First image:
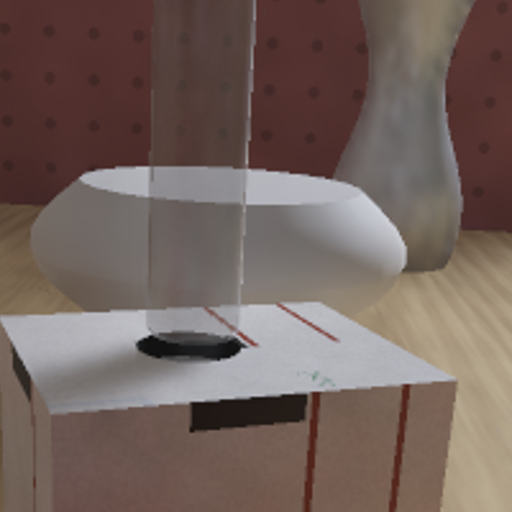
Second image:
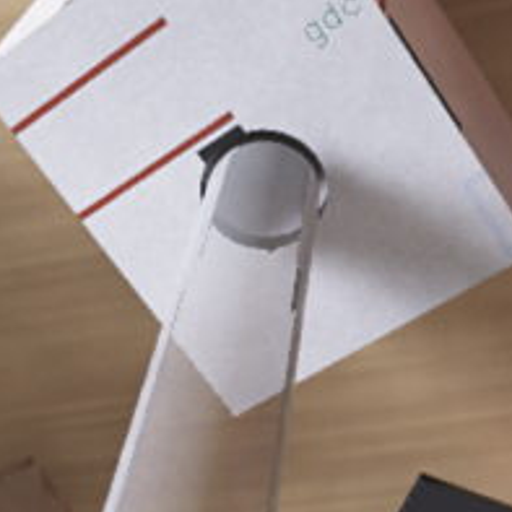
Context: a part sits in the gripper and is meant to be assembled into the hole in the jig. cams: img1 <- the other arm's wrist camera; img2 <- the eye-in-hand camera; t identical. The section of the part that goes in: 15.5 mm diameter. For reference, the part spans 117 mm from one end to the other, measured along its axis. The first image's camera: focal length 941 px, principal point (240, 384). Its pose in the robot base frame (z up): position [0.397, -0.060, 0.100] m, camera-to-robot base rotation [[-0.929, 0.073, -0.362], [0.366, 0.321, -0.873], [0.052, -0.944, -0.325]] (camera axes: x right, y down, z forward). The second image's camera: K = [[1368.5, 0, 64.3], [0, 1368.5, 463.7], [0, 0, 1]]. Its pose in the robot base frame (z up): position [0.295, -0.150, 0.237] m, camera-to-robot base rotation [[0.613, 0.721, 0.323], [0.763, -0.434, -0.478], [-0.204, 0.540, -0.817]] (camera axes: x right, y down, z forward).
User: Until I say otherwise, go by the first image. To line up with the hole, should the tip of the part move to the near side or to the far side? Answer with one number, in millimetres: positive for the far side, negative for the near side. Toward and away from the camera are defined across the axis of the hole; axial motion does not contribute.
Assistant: 0.5

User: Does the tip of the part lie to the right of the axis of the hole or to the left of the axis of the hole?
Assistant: right

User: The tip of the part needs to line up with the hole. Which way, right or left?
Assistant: left
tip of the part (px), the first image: (192, 332)
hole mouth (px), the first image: (188, 346)
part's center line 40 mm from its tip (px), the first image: (201, 84)
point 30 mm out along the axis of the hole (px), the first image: (195, 166)
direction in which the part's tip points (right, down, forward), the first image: [-0.05, 0.94, 0.33]
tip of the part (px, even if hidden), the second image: (264, 192)
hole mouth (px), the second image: (263, 190)
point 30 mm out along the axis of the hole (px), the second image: (242, 282)
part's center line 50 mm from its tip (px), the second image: (224, 366)
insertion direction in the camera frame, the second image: [0.20, -0.54, 0.82]
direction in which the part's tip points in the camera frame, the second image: [0.20, -0.54, 0.82]
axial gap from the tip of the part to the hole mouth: 2.5 mm
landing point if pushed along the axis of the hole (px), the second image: (265, 185)
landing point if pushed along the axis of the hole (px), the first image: (192, 347)

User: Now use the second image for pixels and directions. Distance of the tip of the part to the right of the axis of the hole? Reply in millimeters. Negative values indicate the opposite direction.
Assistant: 0.2
